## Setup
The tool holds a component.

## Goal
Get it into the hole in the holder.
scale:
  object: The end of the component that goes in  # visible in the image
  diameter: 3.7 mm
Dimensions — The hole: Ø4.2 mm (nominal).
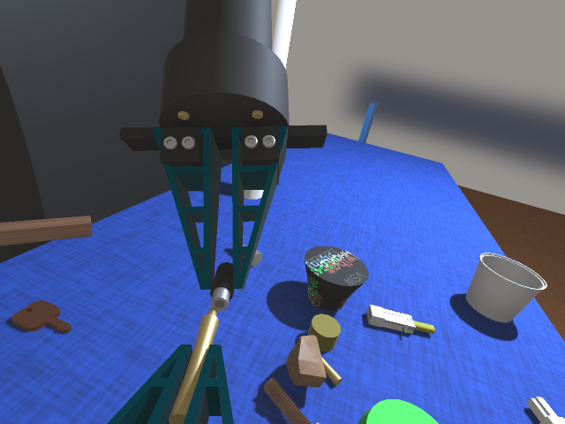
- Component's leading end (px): (213, 310)
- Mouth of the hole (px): (219, 304)
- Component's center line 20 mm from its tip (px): (201, 349)
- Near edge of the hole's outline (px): (220, 300)
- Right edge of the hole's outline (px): (224, 305)
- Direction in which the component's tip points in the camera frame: [-0.01, -0.40, 0.92]
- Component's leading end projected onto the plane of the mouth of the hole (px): (213, 309)
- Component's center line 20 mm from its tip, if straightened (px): (203, 349)
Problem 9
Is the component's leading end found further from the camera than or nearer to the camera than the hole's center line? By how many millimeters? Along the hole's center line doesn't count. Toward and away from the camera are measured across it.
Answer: 3.4 mm further
